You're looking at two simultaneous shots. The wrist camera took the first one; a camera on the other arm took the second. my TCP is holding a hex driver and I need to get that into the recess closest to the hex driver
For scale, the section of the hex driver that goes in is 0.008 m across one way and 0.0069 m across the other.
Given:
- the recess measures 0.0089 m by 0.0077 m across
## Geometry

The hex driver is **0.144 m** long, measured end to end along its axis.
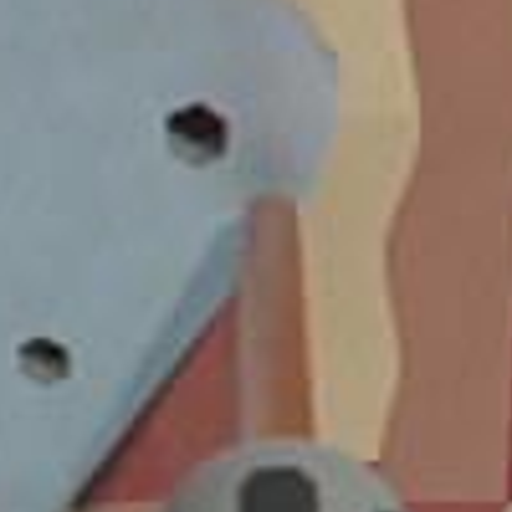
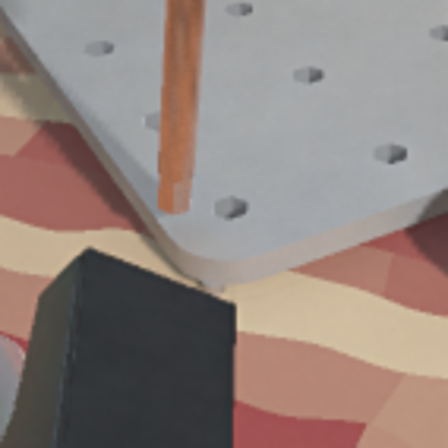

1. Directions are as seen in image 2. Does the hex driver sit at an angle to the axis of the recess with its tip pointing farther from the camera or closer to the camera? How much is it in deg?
Farther, 5.7°

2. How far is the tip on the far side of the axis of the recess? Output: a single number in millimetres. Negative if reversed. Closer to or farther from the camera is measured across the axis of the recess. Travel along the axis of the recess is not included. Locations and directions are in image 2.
-3

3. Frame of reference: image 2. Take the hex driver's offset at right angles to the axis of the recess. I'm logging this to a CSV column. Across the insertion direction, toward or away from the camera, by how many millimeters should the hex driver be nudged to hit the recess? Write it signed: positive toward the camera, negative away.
-3

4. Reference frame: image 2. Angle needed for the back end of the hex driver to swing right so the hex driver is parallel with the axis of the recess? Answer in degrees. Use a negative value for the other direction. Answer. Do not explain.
-6.8

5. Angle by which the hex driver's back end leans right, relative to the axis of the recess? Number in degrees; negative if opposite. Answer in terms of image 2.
6.8

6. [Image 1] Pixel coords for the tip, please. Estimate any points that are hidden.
(269, 219)

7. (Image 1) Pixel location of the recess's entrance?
(196, 136)

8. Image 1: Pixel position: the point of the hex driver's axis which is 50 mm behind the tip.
(275, 406)

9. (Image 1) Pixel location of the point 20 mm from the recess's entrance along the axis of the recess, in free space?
(191, 222)

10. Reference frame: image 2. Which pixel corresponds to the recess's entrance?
(230, 207)

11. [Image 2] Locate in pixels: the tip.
(174, 205)

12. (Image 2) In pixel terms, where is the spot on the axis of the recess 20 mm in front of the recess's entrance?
(224, 133)

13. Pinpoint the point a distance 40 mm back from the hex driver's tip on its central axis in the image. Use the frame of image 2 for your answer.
(182, 57)

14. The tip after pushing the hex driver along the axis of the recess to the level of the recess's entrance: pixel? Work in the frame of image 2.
(175, 221)

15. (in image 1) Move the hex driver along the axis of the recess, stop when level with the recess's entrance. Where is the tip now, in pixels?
(269, 200)
